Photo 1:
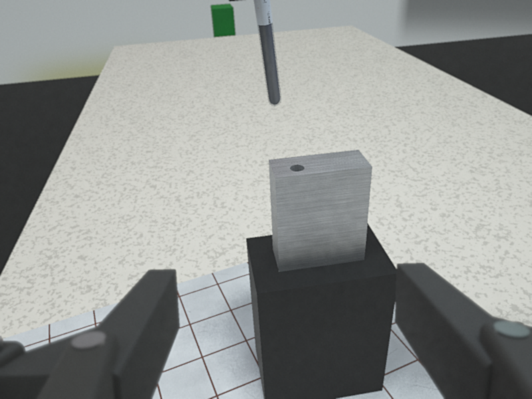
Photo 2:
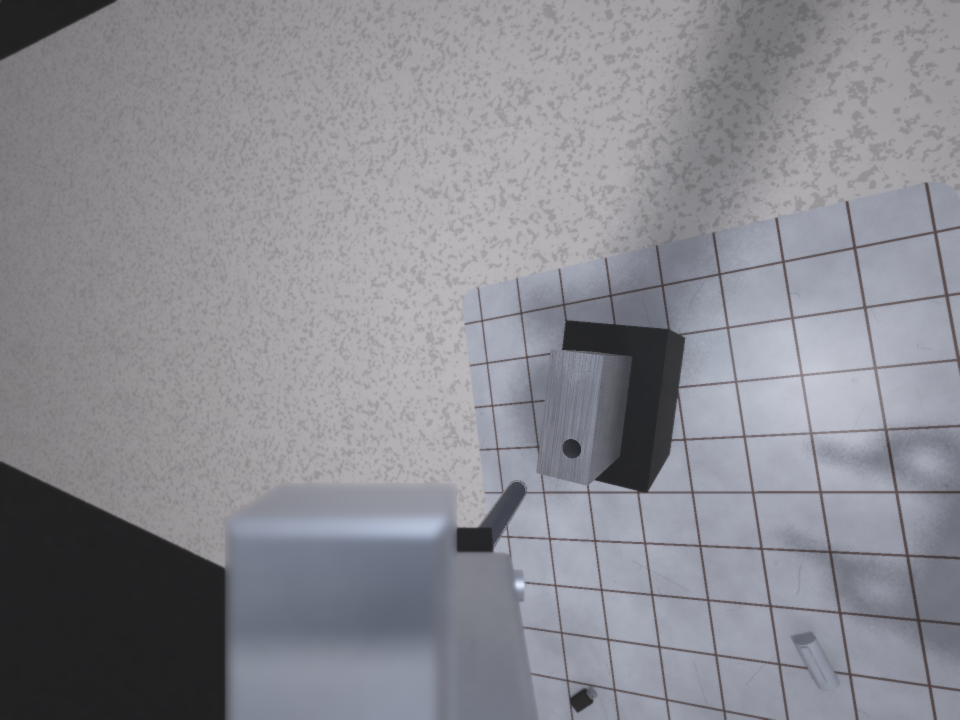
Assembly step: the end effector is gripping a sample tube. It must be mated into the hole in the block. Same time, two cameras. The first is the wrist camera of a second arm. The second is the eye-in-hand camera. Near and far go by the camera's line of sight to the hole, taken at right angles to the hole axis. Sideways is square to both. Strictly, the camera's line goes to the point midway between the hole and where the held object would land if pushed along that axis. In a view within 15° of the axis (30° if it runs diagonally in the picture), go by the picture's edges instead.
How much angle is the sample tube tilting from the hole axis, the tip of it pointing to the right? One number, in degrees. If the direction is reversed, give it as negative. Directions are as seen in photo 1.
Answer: 4.4
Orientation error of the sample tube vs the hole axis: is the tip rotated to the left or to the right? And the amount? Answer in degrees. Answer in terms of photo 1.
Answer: right, 4.4 deg
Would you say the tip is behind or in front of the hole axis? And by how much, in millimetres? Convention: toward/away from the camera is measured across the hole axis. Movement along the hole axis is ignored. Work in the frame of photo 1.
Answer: behind, 6.8 mm
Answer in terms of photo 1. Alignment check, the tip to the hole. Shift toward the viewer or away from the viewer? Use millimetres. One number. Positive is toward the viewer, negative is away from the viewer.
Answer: 6.8
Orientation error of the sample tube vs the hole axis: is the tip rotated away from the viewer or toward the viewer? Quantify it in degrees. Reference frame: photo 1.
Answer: away, 10.0 deg
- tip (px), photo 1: (275, 105)
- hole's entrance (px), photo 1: (297, 168)
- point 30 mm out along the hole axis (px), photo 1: (296, 123)
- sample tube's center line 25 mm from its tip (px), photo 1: (270, 65)
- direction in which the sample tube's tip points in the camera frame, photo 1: [0.13, 0.75, 0.65]
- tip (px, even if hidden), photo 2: (519, 486)
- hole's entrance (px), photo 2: (571, 448)
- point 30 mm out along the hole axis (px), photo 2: (550, 460)
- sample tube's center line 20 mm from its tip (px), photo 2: (505, 507)
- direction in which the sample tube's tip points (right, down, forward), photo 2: [0.33, -0.13, 0.93]
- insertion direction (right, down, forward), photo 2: [0.47, 0.00, 0.88]
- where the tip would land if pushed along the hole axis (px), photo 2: (551, 466)
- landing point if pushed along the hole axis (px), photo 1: (277, 163)
